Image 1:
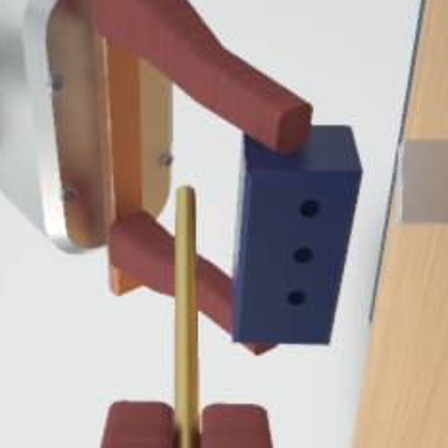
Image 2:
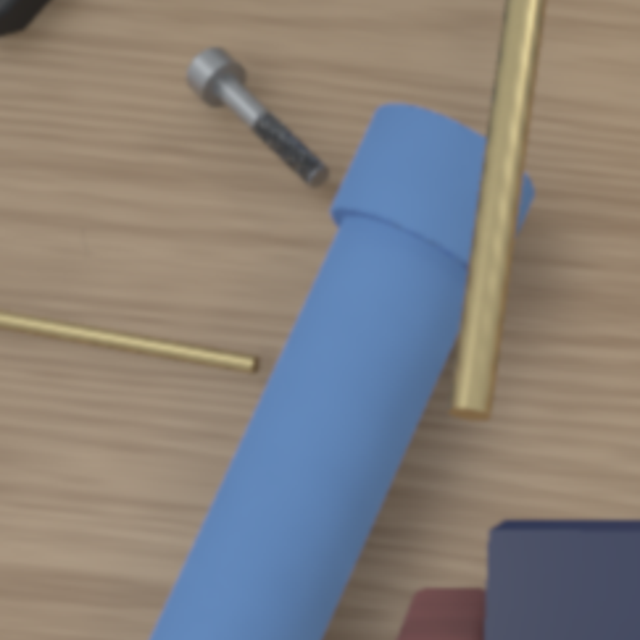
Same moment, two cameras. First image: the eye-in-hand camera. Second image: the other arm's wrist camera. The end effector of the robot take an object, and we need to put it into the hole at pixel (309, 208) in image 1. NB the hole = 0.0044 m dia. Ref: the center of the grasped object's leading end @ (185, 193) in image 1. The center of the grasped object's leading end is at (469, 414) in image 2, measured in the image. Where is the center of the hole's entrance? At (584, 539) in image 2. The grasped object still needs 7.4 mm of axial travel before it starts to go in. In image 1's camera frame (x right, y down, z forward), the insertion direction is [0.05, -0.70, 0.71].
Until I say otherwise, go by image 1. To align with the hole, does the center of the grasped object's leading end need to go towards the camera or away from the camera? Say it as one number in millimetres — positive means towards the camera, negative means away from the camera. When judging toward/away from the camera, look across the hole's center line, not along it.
-11.0

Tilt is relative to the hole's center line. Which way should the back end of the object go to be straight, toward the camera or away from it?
Toward the camera, by 5°.

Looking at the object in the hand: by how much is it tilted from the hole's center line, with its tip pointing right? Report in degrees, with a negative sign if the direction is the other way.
-1

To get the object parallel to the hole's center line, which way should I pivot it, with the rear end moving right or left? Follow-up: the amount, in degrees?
left, 1°
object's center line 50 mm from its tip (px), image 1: (186, 384)
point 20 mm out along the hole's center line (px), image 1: (318, 265)
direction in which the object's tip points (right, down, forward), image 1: [0.02, -0.76, 0.65]
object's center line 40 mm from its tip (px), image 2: (521, 32)
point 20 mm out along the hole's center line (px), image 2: (588, 374)
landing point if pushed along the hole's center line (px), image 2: (466, 491)
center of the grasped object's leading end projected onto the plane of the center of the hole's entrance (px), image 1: (186, 174)

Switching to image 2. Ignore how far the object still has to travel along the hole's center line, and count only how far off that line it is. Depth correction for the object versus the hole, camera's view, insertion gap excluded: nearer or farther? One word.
farther
